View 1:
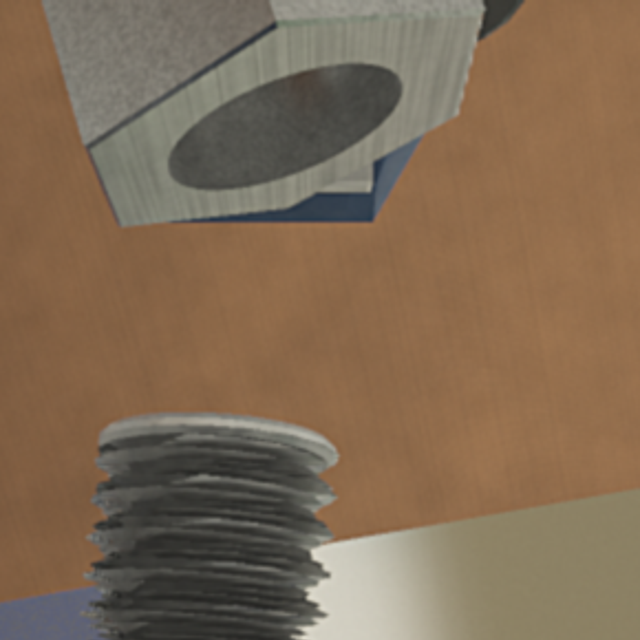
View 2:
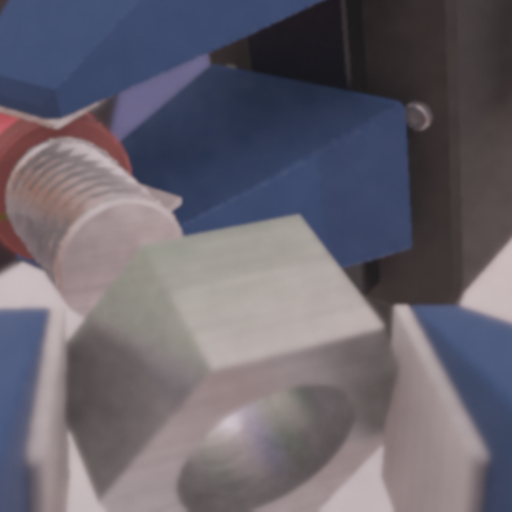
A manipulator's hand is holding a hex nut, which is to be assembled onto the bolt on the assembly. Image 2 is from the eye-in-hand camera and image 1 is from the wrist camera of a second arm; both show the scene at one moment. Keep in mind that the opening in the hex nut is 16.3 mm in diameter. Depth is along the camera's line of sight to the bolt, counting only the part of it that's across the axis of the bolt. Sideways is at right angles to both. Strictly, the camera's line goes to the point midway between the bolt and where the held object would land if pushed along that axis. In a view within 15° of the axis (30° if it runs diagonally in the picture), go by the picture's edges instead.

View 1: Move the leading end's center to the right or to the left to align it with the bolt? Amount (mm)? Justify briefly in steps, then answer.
Leading end at [283, 131], bolt at [216, 440]
Gap along the axis ≈ 21.7 mm
Pushed straight on, it lands at [260, 444]
Its miss has a component of 44.1 px to the right
Scale that way ≈ 15.46 px/mm
Offset = 44.1 / 15.46 = 2.9 mm
Final answer: 2.9 mm left
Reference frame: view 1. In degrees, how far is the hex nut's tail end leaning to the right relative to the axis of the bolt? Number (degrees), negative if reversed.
-20
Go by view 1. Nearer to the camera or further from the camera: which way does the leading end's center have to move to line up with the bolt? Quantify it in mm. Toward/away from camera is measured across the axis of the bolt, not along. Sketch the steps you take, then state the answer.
View 1: leading end at [283, 131], bolt at [216, 440]
View 2: leading end at [198, 331], bolt at [123, 264]
Let g be the gap along the axis, d the offset away from view 1's camera, and s the offset to the right in view 1
s ≈ 2.9 mm
In view 1 it looks 21.0 mm out along the axis: 0.98 g - 0.22 d = 21.0
In view 2 it looks 1.2 mm across the axis (right is positive): -0.86 d + 0.52 s = 1.2
Solving: g = 21.5 mm, d = 0.4 mm
Final answer: 0.4 mm nearer
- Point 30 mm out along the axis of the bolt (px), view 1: [250, 13]
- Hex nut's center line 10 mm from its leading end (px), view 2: [247, 418]
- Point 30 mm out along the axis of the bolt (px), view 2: [244, 404]
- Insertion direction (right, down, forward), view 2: [-0.36, -0.27, 0.90]
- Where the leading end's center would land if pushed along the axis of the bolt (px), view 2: [118, 241]
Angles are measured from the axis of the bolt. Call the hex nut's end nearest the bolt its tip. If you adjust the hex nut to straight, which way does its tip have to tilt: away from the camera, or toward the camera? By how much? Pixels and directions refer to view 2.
Away from the camera, 18 degrees
